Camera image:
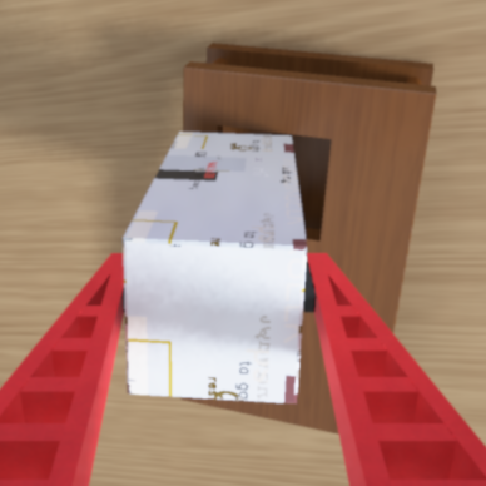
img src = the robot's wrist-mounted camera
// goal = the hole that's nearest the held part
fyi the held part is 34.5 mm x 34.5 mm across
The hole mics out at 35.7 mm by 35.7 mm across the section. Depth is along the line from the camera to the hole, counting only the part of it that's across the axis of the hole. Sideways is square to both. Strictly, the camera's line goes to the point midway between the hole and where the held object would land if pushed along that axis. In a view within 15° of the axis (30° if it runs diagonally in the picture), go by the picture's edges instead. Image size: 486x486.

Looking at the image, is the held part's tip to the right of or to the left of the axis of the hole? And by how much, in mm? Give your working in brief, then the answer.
Tip at x=233, y=186, hole at x=269, y=184
Gap along the axis ≈ 5.2 mm
Pushed straight in, it lands at x=237, y=179
Its miss has a component of 30.7 px to the left
Scale that way ≈ 3.12 px/mm
Offset = 30.7 / 3.12 = 9.8 mm
So: 9.8 mm left
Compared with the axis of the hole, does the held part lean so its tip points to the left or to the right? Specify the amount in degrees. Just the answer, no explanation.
7° left
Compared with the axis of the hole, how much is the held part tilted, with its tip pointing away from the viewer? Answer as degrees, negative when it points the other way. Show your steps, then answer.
Tip at x=233, y=186
50 mm back along its center line: x=223, y=251
If it were straight, that would be at x=186, y=269
The difference has a component of 30.2 px toward the viewer
At about 3.34 px/mm, that's 30.2 / 3.34 = 9.0 mm
Its back end leans asin(9.0 / 50) = 10° that way, so its tip points away from the viewer
So: 10
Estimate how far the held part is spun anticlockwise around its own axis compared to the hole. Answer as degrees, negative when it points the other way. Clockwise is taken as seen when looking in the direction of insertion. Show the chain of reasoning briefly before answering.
Across its tip, its midline runs from x=181, y=184 to x=286, y=188
Matched to the hole, that would run from x=181, y=182 to x=286, y=190
So it's rolled about 2° anticlockwise
So: 2
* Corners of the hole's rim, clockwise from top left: x=217, y=125, x=331, y=139, x=320, y=241, x=214, y=224
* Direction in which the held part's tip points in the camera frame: [0.07, -0.31, 0.95]
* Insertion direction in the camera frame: [0.26, -0.40, 0.88]
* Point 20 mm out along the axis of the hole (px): x=256, y=212
